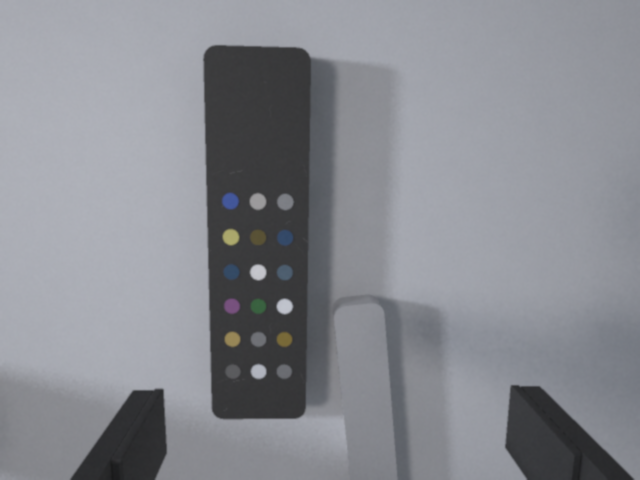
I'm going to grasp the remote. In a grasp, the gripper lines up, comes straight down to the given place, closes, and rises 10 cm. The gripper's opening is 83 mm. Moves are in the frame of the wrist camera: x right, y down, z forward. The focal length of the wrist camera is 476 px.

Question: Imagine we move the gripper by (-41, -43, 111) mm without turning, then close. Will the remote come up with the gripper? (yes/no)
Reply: yes

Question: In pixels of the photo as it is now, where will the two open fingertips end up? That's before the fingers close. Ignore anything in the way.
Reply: (155, 239) and (331, 240)

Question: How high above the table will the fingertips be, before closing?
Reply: 4 mm

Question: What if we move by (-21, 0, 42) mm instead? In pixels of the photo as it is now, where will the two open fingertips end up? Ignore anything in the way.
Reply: (142, 371) and (394, 369)
